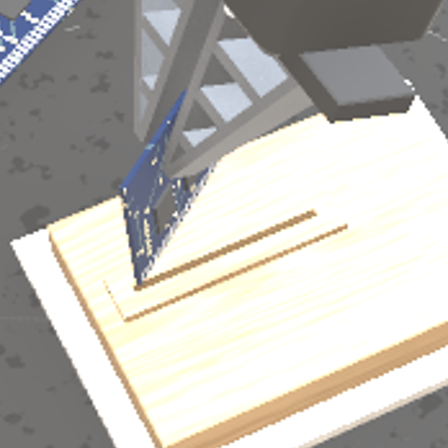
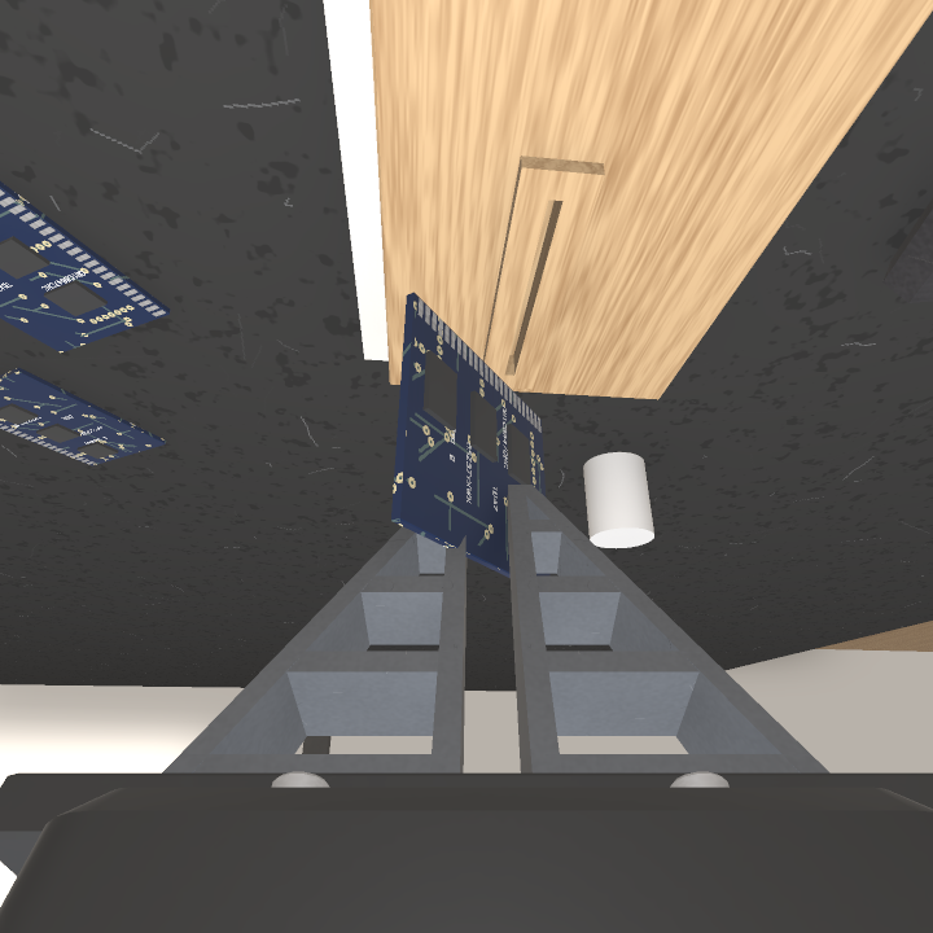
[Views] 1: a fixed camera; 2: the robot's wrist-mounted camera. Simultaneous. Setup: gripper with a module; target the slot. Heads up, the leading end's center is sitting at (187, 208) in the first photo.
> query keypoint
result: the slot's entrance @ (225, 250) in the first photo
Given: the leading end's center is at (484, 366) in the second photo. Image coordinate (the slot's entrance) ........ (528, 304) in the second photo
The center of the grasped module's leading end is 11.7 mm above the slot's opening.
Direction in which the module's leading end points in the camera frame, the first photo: [-0.02, 0.50, 0.86]
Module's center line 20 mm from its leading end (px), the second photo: (485, 455)
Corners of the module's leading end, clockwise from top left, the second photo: (408, 296), (416, 292), (540, 418), (534, 419)
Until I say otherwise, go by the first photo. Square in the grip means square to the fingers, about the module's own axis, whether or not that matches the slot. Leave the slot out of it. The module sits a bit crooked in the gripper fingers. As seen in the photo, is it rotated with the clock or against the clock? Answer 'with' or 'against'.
against
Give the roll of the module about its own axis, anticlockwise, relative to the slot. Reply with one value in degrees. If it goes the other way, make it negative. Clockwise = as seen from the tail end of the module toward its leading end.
37
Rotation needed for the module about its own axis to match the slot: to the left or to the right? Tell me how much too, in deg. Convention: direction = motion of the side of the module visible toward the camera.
37 degrees left
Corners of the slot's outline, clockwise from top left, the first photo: (131, 285), (313, 208), (318, 215), (135, 292)
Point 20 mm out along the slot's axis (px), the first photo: (221, 205)
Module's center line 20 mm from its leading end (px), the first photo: (181, 161)
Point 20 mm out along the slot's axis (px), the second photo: (532, 387)
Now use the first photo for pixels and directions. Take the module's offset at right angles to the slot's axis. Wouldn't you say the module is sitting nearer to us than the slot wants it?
No
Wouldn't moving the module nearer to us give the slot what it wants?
Yes
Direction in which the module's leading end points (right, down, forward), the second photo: [0.00, -0.90, 0.44]
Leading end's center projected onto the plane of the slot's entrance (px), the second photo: (484, 320)
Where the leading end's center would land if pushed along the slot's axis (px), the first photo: (190, 234)
